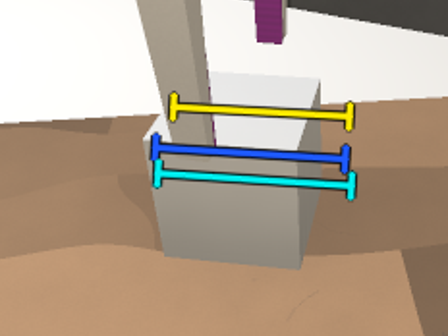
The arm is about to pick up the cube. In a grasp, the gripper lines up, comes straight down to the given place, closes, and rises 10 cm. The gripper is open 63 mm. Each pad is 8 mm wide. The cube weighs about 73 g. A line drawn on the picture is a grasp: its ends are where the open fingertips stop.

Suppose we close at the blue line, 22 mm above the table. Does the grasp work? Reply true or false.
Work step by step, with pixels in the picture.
Open fingertips: (155, 147) and (345, 159)
Way in: clear.
The fingers overlap it by 22 mm from their tips.
Width at the pads: 43 mm
Once gripped, the pads press on it head-on.
Weight: about 73 g
Center of mass: (243, 166), 8 mm horizontally from the middle of where it's gripped
The pads can hold that.
Answer: true
